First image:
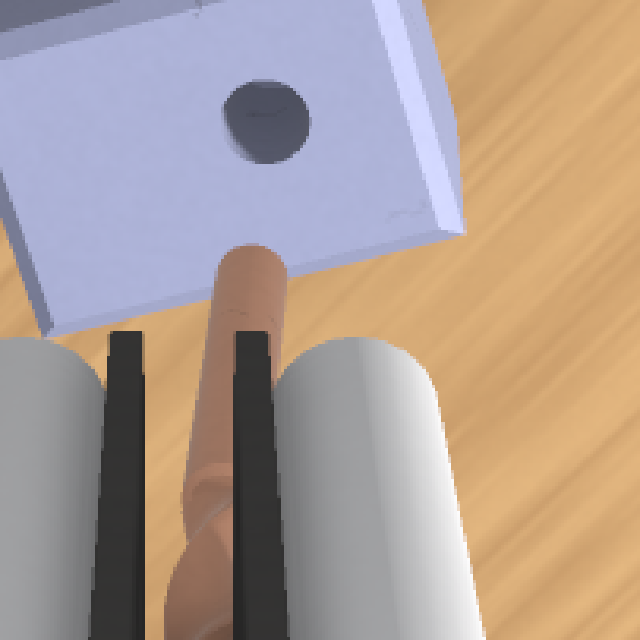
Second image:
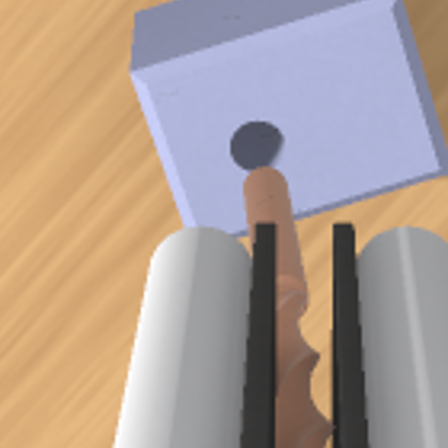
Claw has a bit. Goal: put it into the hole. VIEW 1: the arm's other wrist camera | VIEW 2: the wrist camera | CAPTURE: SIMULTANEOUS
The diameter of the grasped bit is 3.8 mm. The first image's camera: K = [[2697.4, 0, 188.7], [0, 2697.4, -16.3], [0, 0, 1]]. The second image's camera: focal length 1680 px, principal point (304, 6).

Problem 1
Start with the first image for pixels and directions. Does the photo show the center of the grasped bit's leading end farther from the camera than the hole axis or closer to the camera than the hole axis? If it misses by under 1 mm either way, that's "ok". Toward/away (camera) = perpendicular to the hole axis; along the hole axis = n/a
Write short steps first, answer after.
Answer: The first image: leading end at (252, 273), hole at (265, 122)
The second image: leading end at (265, 186), hole at (257, 146)
Let g be the gap along the axis, d the offset away from the first image's camera, and s the offset to the right in the first image
s ≈ 0.3 mm
In the first image it looks 8.1 mm out along the axis: 0.35 g + 0.94 d = 8.1
In the second image it looks 3.4 mm out along the axis: 0.37 g - 0.91 d - 0.18 s = 3.4
Solving: g = 15.9 mm, d = 2.7 mm
=> farther
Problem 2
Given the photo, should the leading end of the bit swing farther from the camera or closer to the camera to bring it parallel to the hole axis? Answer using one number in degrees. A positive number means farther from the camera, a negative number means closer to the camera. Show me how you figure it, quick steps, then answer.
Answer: If it were straight, the bit would be seen about 24° from end-on
It's seen about 26° from end-on
Its tail end leans 26 - 24 = 2° farther from the camera, so its leading end points closer to the camera
=> 2
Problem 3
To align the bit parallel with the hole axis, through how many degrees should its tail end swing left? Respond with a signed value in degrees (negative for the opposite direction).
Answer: 0
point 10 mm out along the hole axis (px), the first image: (257, 185)
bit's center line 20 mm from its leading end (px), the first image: (228, 463)
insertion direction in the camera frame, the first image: [0.07, -0.30, 0.95]
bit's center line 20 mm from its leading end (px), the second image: (280, 281)
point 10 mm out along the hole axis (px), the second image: (262, 187)
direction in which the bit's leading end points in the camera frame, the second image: [-0.08, -0.25, 0.97]
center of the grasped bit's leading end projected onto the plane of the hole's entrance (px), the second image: (257, 120)
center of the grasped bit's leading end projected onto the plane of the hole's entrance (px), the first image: (264, 164)
